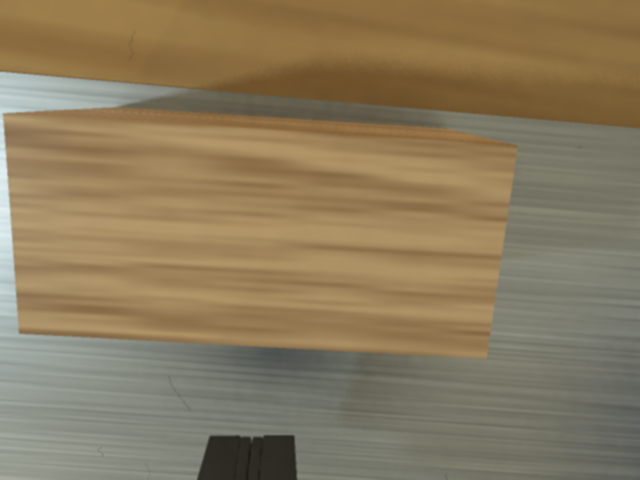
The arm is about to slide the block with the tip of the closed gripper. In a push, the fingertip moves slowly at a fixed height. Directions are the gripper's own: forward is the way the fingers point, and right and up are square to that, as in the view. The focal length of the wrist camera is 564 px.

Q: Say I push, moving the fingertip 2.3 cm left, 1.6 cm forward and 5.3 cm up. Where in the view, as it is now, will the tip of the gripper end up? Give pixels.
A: [79, 135]

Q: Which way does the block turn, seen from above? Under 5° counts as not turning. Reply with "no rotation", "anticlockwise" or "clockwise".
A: clockwise

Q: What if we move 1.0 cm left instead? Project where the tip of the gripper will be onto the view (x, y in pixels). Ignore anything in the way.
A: [192, 472]
